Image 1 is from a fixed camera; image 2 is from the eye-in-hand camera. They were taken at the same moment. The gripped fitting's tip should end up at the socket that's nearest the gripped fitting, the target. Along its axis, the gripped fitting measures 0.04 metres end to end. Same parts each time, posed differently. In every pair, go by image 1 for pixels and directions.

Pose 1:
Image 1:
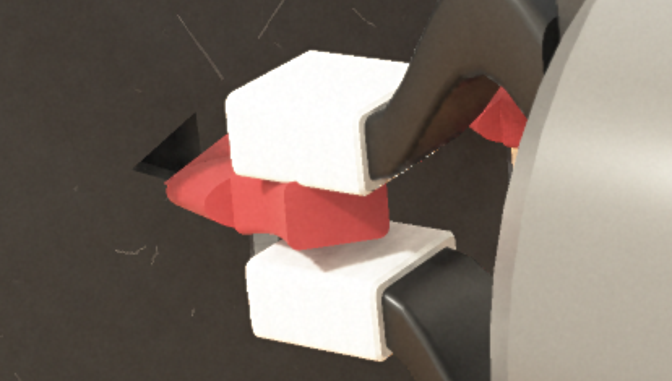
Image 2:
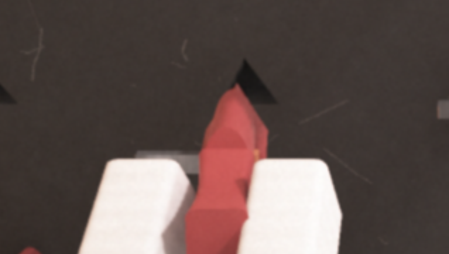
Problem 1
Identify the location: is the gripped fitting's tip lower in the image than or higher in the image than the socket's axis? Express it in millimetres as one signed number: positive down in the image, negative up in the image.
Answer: -1
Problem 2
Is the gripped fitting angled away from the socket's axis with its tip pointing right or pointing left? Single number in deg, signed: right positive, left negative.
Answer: 1
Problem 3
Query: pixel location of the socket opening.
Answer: (177, 157)

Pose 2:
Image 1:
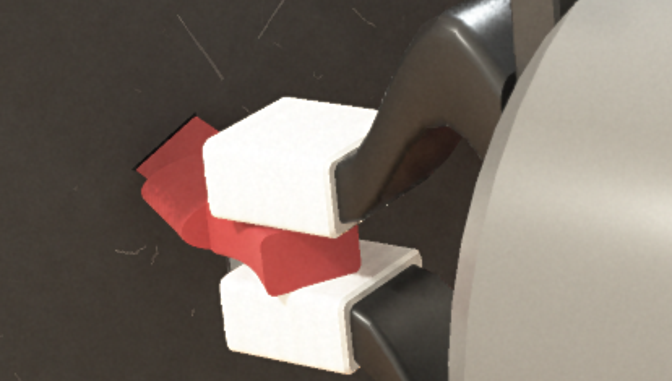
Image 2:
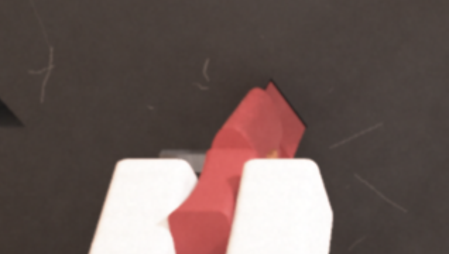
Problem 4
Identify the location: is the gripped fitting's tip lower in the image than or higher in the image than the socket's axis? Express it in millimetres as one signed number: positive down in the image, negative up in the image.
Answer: 0
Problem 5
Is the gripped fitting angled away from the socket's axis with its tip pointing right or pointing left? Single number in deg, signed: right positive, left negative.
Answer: 0
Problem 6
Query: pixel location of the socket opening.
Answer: (177, 157)

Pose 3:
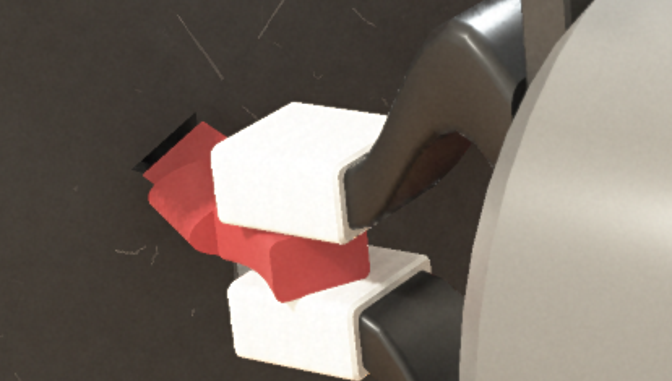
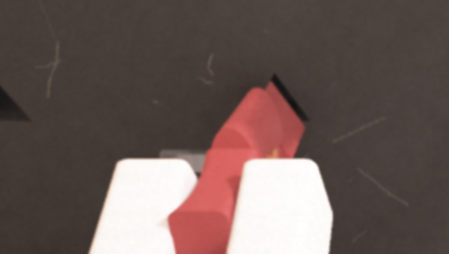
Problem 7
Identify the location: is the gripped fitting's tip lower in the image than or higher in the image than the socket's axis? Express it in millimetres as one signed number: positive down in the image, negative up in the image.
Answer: 0
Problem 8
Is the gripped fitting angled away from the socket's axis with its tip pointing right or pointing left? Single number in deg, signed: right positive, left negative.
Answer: 0
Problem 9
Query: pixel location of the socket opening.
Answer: (177, 157)
